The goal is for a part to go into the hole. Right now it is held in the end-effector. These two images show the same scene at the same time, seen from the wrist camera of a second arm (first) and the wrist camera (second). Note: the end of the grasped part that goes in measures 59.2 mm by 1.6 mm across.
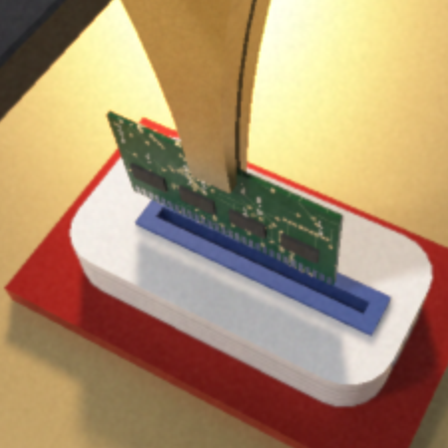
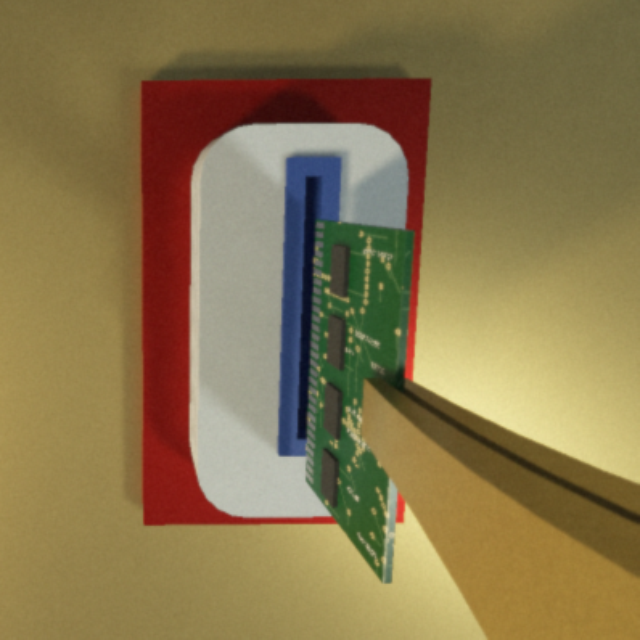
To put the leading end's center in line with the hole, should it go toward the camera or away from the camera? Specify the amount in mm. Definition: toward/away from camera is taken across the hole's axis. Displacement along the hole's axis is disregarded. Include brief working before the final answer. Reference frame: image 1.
Image 1: leading end at (231, 234), hole at (259, 258)
Image 2: leading end at (313, 353), hole at (309, 312)
Let g be the gap along the axis, d the offset away from image 1's camera, and s the offset to the right in image 1
s ≈ -6.8 mm
In image 1 it looks 6.2 mm out along the axis: 0.52 g + 0.85 d + 0.03 s = 6.2
In image 2 it looks 5.8 mm out along the axis: 0.4 g - 0.36 d - 0.85 s = 5.8
Solving: g = 4.4 mm, d = 4.8 mm
So: toward, 4.8 mm
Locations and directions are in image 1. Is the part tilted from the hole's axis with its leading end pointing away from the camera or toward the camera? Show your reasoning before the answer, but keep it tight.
Leading end at (231, 234)
20 mm back along its center line: (224, 192)
If it were straight, that would be at (227, 187)
The difference has a component of 4.4 px toward the camera
At about 3.5 px/mm, that's 4.4 / 3.5 = 1.3 mm
Its tail end leans asin(1.3 / 20) = 4° that way, so its leading end points away from the camera
So: away
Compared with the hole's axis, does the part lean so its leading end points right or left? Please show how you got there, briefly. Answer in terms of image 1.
Leading end at (231, 234)
20 mm back along its center line: (224, 192)
If it were straight, that would be at (227, 187)
The difference has a component of 2.8 px left
At about 4.31 px/mm, that's 2.8 / 4.31 = 0.6 mm
Its tail end leans asin(0.6 / 20) = 2° that way, so its leading end points right
So: right
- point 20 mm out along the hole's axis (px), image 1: (257, 213)
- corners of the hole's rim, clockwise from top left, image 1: (163, 206), (370, 302), (363, 314), (155, 216)
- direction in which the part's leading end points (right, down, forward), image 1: [0.04, 0.41, 0.91]
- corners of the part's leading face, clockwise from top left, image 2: (315, 223), (322, 223), (311, 475), (304, 476)
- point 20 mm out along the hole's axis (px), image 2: (345, 337)
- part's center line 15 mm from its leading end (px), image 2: (346, 377)
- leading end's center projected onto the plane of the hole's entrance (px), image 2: (306, 347)
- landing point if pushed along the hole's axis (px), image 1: (232, 244)
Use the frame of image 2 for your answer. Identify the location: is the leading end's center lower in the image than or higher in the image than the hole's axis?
lower
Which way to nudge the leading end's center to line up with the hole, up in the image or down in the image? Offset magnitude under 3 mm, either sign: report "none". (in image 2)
up
